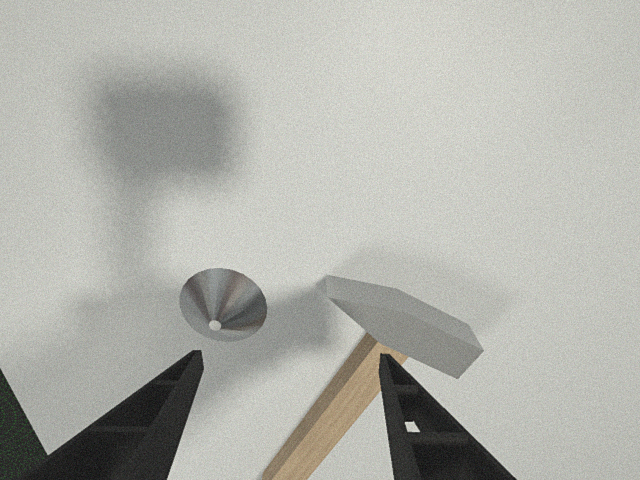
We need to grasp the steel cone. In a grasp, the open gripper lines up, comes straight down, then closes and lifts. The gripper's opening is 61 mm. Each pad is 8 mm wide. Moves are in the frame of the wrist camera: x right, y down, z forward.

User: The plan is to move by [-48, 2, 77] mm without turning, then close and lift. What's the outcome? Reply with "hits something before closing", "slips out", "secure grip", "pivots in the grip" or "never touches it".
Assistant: slips out

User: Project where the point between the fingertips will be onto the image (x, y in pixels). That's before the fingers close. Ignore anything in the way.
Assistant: [215, 318]

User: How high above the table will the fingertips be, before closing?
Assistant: 11 mm
